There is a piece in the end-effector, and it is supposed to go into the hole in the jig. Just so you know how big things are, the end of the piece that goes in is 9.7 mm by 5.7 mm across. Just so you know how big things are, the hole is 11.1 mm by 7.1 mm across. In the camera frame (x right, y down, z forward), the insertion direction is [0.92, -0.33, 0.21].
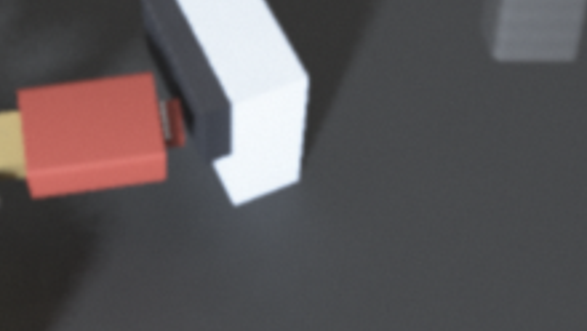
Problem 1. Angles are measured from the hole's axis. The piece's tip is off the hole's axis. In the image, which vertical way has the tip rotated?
Down
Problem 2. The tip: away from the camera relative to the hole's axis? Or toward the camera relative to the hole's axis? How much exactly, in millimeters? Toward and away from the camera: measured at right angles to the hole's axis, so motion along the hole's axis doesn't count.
Unclear from this view: somewhere between 14 mm toward and 2 mm away. A closer look or another angle would help.
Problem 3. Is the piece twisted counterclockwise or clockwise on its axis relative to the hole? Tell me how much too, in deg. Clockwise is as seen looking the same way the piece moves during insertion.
Can't tell exactly from this view: somewhere between 21° clockwise and 10° counterclockwise. I'd look again from closer, or from another side.
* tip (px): (181, 122)
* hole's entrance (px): (185, 104)
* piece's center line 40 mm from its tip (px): (14, 145)
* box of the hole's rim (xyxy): [176, 78, 194, 129]
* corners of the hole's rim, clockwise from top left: (176, 78), (194, 114), (194, 129), (177, 94)
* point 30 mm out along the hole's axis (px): (67, 147)
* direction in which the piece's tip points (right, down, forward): [0.99, -0.13, 0.10]
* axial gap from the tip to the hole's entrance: 3 mm
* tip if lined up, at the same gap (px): (174, 108)
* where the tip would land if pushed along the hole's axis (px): (191, 118)
